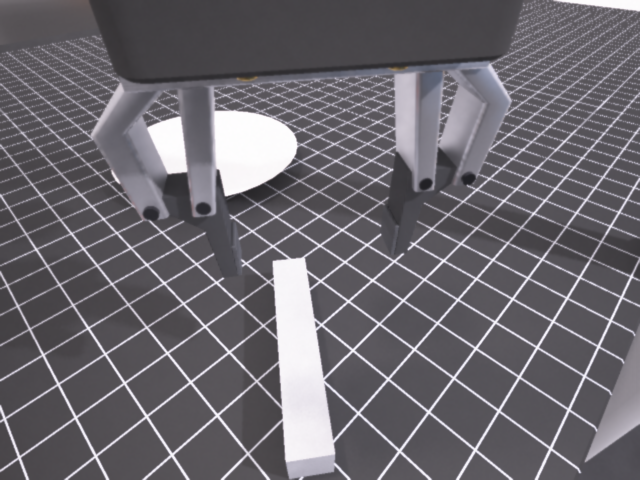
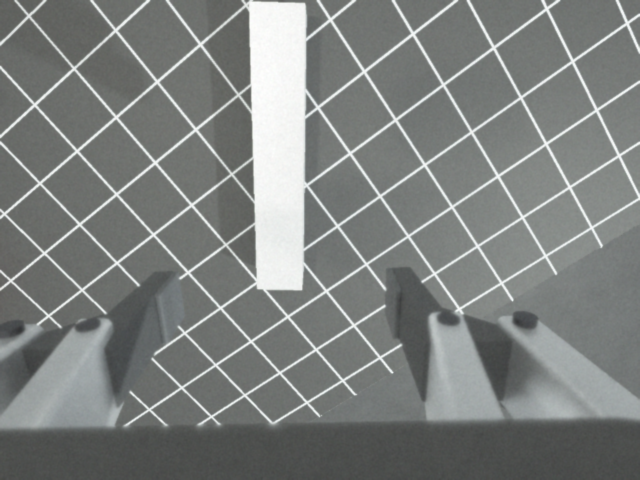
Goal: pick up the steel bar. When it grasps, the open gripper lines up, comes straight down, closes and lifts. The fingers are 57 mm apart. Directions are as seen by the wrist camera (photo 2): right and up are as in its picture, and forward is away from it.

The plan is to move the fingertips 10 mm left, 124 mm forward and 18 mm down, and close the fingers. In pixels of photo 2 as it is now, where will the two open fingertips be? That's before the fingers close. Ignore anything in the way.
[236, 296] and [334, 294]

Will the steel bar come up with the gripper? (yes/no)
no
